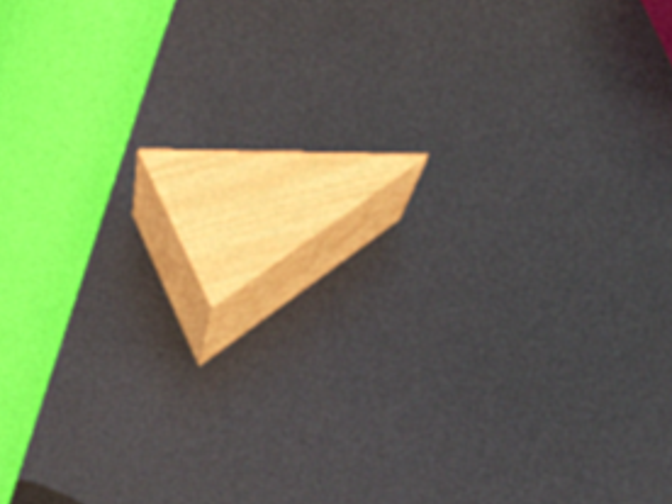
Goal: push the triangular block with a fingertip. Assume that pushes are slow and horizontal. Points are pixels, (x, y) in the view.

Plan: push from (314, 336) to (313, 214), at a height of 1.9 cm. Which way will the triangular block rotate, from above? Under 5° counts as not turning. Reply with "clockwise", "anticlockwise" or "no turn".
anticlockwise
